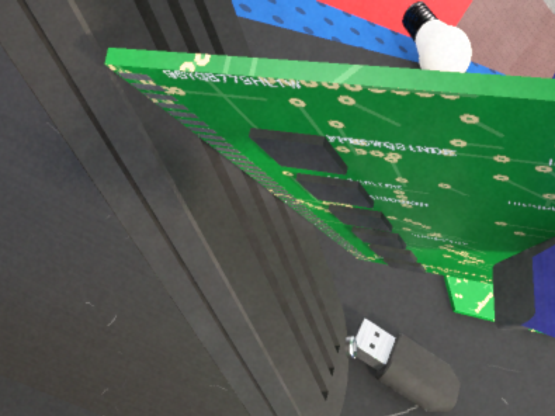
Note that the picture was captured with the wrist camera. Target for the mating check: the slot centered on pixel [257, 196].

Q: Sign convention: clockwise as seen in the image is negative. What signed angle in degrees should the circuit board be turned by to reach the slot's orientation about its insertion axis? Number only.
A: -38.6
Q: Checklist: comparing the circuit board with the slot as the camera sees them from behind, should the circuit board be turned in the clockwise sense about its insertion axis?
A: Yes
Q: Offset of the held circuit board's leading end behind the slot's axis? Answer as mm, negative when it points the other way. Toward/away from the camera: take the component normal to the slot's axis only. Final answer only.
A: +7.6
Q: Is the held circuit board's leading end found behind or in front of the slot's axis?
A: behind
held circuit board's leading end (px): (291, 203)
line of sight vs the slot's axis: 63.9°
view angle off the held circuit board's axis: 65.1°
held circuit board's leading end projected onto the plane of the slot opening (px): (277, 205)
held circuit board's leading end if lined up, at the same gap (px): (272, 194)
